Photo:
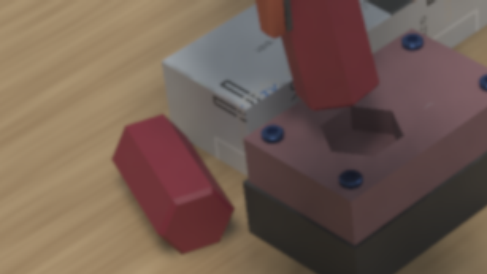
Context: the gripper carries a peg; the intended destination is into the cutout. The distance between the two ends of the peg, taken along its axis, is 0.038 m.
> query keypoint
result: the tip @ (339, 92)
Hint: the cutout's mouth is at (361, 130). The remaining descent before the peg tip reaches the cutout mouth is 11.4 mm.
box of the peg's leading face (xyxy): [304, 75, 373, 110]
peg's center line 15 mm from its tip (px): (325, 39)
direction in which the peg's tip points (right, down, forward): [0.20, 0.79, 0.58]
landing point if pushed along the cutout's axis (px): (342, 128)
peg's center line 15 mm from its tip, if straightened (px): (334, 44)
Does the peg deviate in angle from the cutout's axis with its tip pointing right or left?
right
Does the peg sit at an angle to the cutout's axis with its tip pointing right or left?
right
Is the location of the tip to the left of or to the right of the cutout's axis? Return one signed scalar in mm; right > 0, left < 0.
-5
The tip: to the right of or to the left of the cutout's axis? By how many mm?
5 mm left
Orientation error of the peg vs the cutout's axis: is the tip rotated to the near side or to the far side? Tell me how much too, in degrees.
11 degrees to the near side
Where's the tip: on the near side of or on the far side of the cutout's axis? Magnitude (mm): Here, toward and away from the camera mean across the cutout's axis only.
2 mm to the far side
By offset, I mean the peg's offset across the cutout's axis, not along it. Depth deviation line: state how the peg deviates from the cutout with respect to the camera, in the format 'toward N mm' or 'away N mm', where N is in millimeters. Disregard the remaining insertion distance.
away 2 mm
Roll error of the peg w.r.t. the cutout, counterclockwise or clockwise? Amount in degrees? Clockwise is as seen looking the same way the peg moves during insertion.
7 degrees counterclockwise
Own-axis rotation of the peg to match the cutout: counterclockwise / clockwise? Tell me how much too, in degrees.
7 degrees clockwise
